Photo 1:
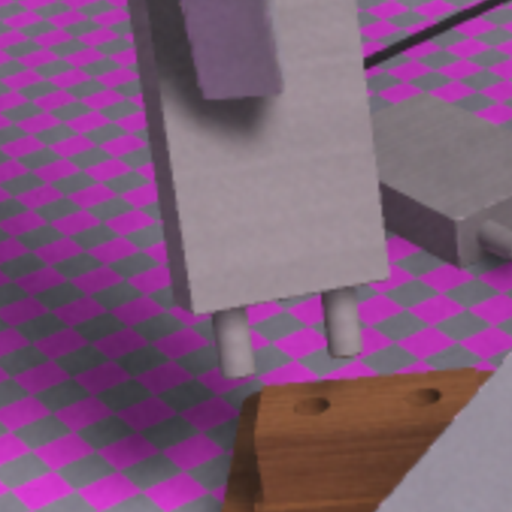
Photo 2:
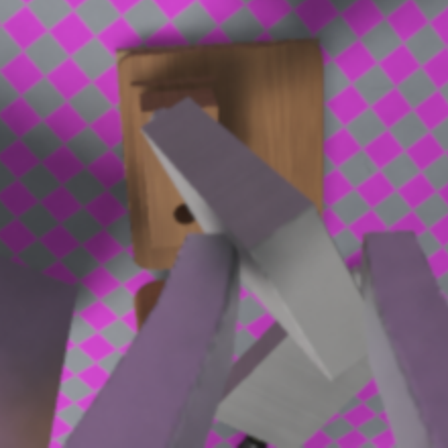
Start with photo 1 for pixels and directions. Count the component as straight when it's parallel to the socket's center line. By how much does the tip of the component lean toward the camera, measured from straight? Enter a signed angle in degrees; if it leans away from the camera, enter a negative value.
15°
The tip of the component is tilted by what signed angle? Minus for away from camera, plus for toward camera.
+15°
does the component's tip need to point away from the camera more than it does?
yes
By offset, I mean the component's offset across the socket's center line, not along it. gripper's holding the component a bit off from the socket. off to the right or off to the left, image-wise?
to the left
